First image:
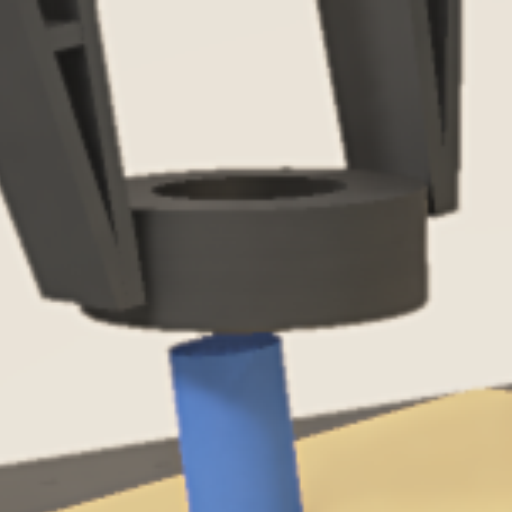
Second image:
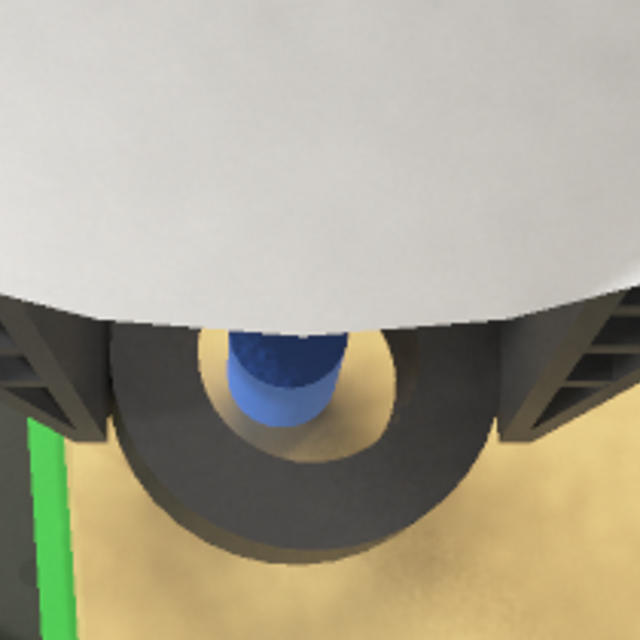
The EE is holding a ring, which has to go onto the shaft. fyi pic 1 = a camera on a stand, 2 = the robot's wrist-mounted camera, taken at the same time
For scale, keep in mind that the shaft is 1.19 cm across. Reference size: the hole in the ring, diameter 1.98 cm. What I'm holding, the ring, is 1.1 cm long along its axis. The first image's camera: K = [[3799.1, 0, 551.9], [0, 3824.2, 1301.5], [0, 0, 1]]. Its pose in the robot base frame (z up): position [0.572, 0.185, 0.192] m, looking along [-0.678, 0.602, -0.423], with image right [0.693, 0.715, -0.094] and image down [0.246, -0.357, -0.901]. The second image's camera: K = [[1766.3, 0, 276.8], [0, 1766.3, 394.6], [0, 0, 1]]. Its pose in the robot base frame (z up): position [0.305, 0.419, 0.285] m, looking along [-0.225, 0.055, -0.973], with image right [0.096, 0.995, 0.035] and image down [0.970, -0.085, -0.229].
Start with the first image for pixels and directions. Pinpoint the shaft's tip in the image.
[224, 344]
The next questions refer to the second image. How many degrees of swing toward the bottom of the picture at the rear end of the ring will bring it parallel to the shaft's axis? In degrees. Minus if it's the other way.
-1
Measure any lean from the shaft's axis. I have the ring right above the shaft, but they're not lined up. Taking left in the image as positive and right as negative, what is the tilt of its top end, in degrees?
-5°
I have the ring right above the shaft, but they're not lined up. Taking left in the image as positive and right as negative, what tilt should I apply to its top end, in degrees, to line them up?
5°
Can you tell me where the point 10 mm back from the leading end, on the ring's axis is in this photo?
[307, 356]
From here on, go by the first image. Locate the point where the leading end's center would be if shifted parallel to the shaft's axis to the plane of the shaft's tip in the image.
[260, 349]
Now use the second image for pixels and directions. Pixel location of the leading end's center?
[292, 380]
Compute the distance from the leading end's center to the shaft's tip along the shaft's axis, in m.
0.0043 m
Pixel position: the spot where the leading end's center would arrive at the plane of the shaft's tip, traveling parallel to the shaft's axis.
[290, 390]
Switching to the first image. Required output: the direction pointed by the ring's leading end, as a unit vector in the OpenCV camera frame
[0.02, 0.92, 0.39]
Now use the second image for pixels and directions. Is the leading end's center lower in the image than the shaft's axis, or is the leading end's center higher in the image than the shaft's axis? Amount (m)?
lower, 0.0062 m
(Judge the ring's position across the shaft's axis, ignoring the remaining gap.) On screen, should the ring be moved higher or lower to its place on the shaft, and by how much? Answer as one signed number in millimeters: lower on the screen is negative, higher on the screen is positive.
+6.2 mm
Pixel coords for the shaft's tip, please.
[288, 329]
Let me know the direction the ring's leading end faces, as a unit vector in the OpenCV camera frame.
[-0.12, 0.21, 0.97]
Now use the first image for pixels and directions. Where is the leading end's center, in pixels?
[254, 306]
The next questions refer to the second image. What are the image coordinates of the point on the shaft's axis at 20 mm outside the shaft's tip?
[298, 268]
